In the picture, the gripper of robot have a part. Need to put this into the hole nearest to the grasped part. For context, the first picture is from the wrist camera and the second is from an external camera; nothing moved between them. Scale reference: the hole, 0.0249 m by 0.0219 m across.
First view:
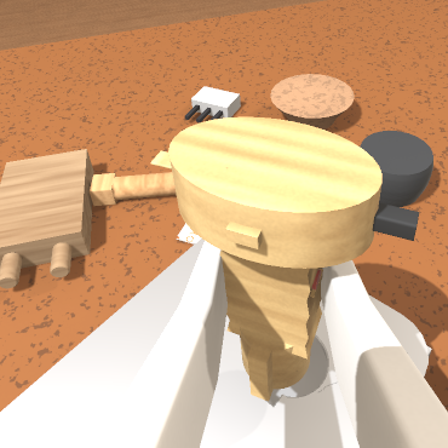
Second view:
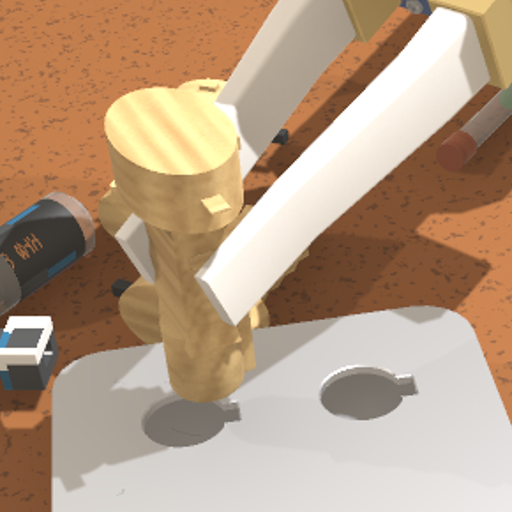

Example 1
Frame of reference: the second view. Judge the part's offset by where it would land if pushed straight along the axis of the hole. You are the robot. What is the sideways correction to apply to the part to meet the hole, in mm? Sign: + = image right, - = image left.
-7.3 mm
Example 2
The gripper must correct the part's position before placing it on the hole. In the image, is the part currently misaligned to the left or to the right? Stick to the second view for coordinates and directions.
To the right
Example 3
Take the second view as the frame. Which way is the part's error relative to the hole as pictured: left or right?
Right
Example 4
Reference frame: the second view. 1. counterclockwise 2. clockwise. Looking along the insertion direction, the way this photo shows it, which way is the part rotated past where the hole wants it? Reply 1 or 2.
1
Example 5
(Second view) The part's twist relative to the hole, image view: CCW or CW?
CCW
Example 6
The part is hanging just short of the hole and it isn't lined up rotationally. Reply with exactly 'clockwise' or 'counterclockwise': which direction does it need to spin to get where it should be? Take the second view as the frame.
clockwise
